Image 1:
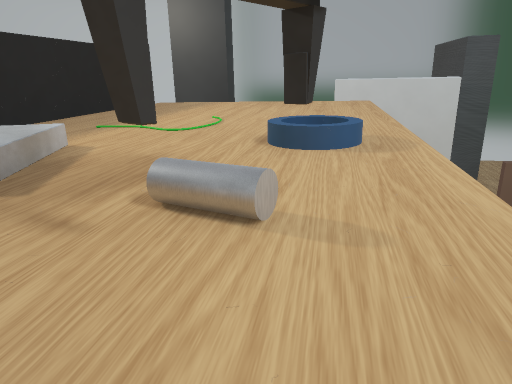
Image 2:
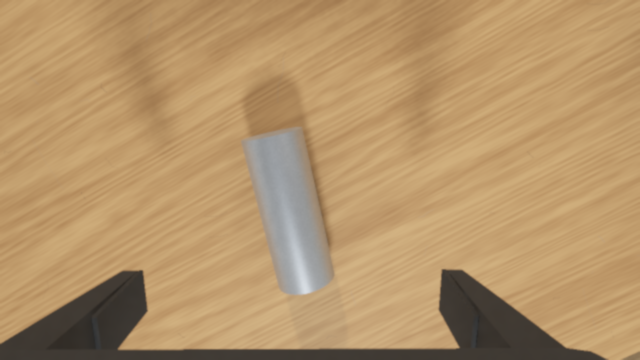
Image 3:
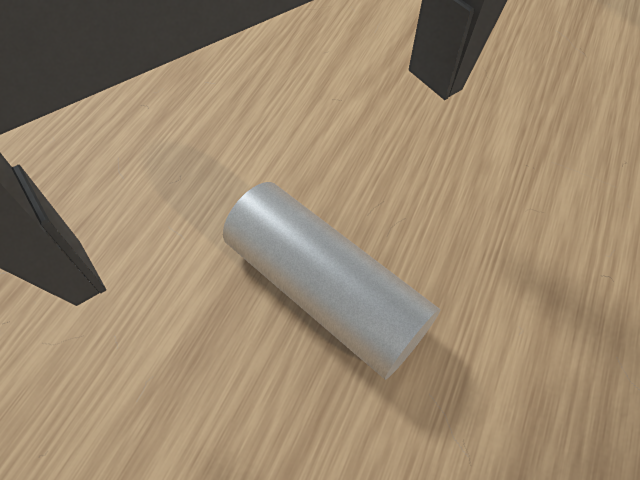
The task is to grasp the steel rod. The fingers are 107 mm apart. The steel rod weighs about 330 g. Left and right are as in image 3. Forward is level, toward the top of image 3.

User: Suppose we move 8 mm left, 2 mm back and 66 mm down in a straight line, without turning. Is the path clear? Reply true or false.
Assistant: false
